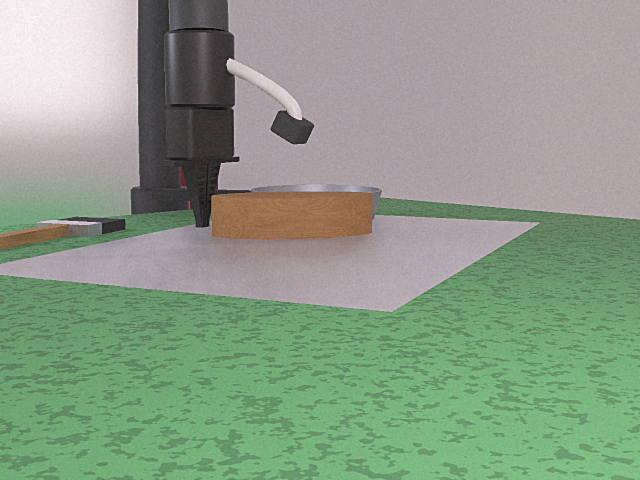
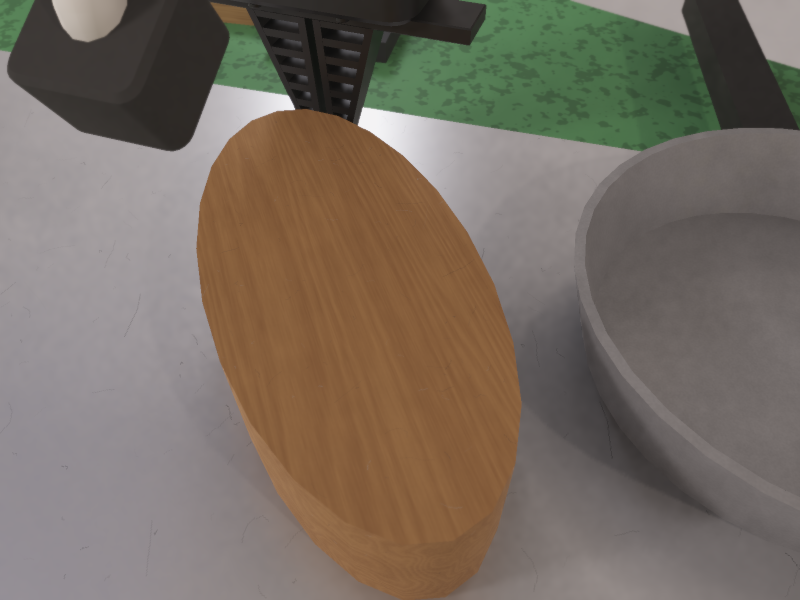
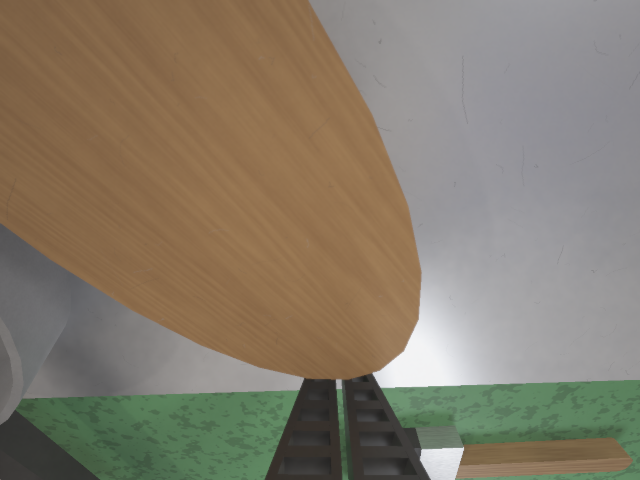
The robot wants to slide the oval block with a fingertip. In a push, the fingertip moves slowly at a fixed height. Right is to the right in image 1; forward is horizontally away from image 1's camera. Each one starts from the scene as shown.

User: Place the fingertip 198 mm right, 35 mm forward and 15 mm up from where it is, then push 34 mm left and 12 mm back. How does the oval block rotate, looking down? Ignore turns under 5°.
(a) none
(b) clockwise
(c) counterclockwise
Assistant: a

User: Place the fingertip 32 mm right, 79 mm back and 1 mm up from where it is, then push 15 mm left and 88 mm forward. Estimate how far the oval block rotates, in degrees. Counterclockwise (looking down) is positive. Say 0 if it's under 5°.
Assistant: -30

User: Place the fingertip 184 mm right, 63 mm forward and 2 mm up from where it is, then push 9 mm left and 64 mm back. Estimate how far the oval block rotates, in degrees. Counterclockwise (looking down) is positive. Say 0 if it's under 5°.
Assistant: -23

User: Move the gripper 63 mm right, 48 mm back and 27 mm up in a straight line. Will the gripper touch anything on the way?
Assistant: Yes.
